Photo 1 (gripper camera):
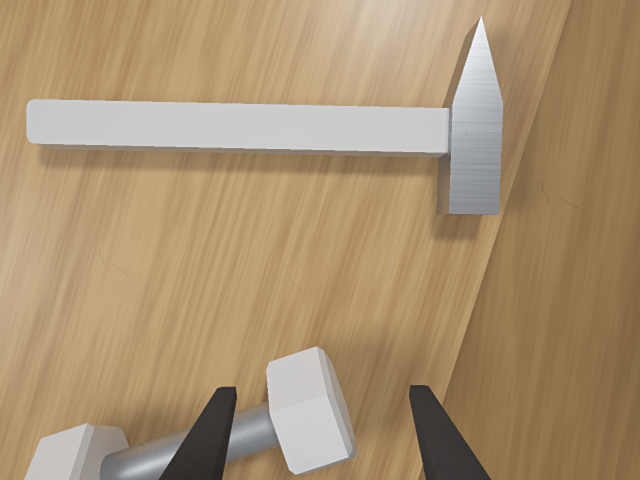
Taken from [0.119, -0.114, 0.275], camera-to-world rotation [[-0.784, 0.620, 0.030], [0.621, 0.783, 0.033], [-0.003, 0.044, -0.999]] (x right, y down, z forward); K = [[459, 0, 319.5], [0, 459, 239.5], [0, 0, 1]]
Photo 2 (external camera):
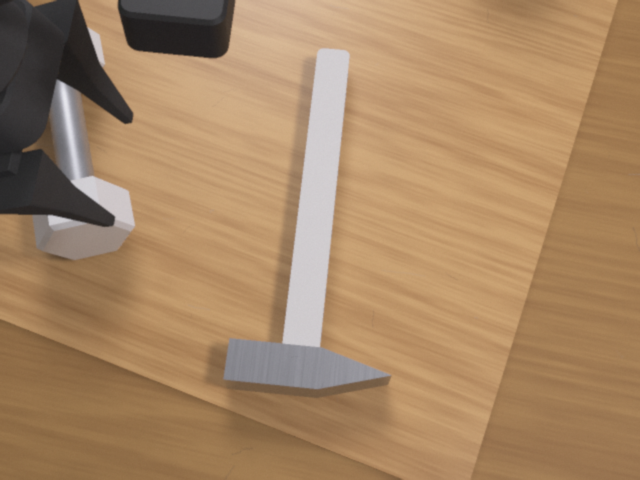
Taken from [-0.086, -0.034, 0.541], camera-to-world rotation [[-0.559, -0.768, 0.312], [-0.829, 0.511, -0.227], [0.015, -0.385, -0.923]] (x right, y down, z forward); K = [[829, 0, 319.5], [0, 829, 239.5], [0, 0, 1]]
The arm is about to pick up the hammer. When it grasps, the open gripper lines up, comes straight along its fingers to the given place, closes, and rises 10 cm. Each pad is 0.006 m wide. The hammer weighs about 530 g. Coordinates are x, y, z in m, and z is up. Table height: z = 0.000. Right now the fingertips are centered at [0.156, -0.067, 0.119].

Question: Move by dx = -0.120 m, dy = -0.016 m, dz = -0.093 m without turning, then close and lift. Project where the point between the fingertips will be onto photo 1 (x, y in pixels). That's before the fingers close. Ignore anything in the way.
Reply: [476, 168]

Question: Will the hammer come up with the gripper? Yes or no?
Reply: Yes

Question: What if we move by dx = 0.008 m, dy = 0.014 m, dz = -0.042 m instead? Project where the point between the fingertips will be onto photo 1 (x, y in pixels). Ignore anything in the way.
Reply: [327, 391]

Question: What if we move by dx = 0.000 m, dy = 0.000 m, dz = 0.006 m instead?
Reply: [323, 398]
